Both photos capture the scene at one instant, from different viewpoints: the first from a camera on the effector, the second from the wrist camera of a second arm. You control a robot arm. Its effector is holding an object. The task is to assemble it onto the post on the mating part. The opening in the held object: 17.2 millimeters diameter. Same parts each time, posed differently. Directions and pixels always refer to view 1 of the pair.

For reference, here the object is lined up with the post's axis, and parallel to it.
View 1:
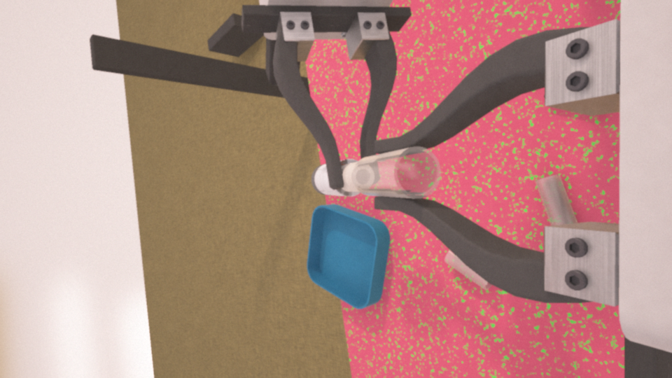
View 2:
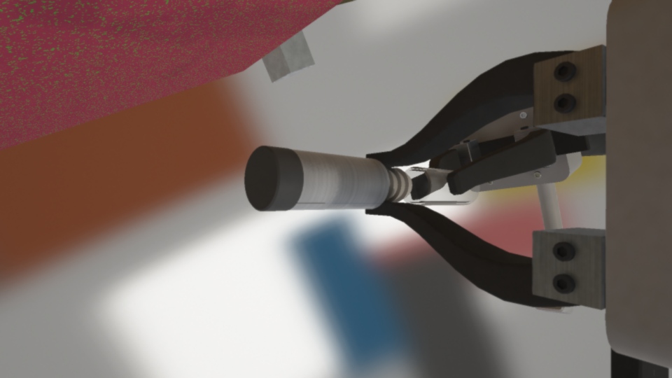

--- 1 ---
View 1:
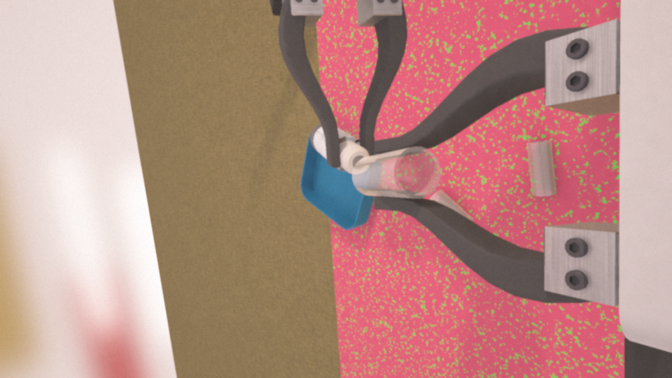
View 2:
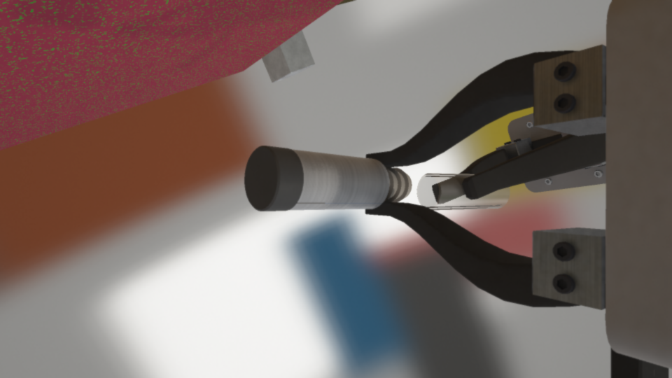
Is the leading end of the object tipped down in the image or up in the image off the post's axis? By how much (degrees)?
Down, 17°
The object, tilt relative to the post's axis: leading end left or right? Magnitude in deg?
Left, 1°
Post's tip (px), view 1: [359, 162]

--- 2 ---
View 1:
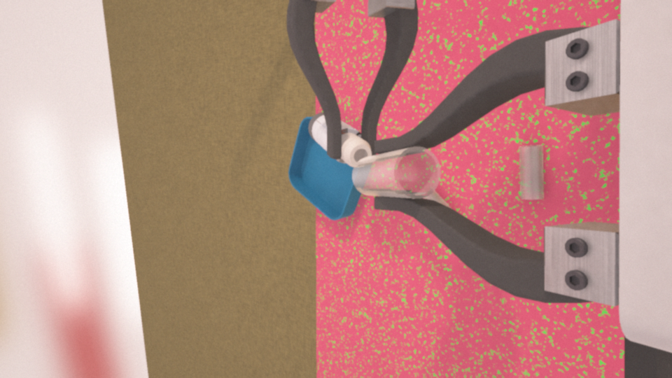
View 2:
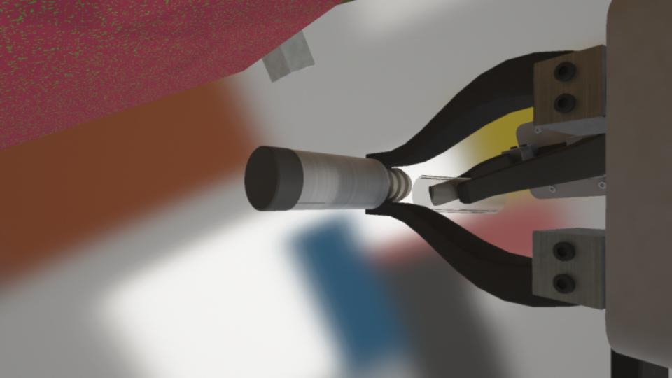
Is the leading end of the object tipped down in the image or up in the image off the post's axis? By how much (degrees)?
Down, 20°
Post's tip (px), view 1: [360, 155]

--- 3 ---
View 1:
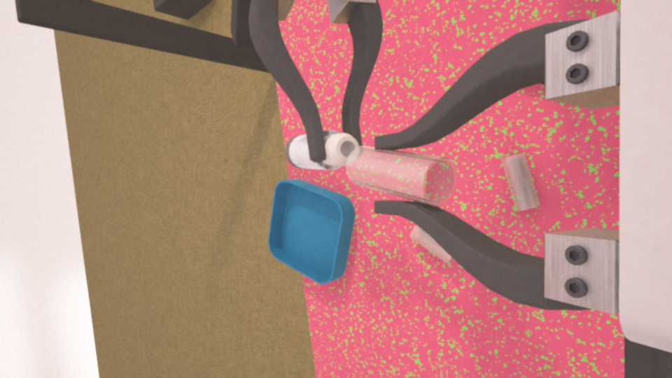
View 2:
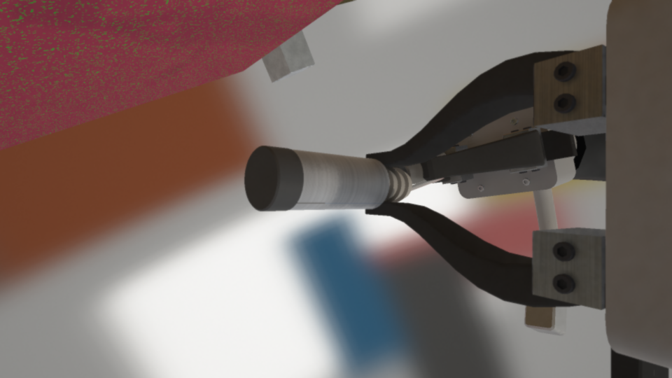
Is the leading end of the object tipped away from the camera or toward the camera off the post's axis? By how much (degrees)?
Toward, 12°
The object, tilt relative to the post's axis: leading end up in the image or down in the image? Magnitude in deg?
Up, 7°
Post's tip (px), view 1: [347, 149]

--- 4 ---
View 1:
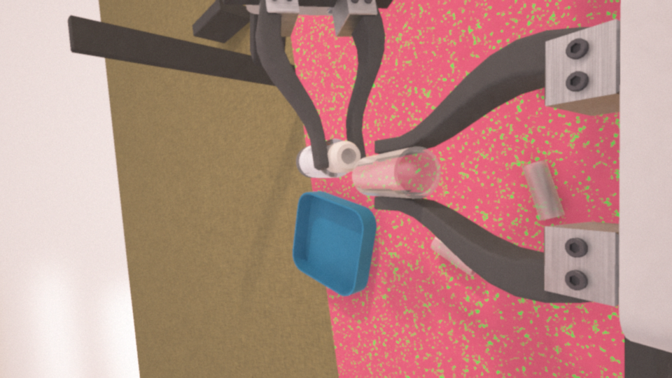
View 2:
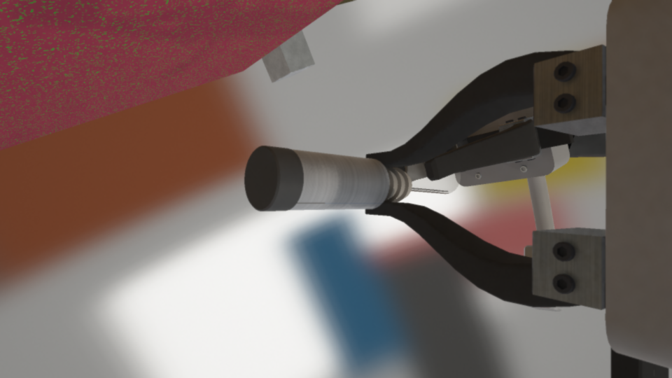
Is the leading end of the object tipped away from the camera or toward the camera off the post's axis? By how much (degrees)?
Away, 2°
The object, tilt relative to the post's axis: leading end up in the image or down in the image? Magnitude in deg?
Down, 2°
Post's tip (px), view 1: [348, 156]

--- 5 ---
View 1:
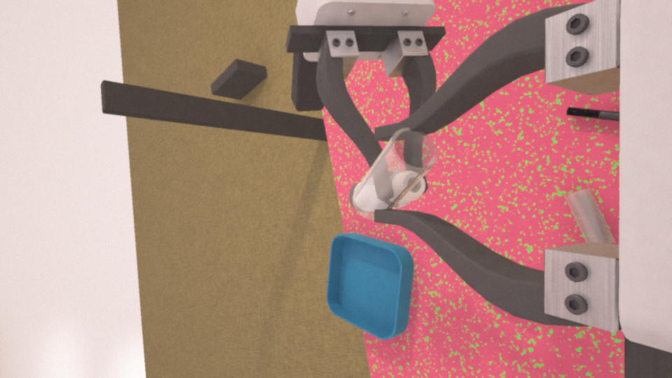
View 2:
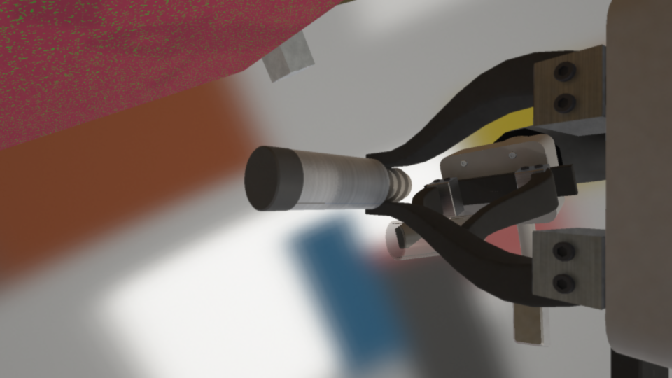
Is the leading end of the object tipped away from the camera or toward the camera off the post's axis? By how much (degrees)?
Toward, 5°
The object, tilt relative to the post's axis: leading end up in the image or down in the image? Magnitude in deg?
Down, 20°
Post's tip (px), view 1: [414, 184]
